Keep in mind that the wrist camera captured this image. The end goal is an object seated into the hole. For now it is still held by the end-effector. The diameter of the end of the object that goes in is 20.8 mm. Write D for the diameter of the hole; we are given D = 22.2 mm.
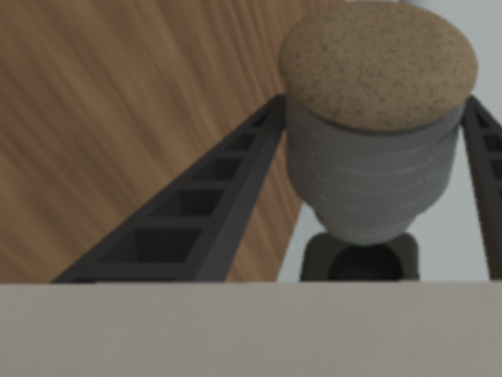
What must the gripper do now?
Swing the object's back end 5° left, pivoting on its tip. Move the object 0.2 cm towards the camera. Then push it straight in.
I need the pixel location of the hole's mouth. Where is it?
[365, 275]
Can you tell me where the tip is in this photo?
[363, 221]
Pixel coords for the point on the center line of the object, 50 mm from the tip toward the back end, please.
[378, 76]
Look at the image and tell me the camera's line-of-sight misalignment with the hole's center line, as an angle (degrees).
32°
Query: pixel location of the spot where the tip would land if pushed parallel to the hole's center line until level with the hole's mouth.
[365, 267]
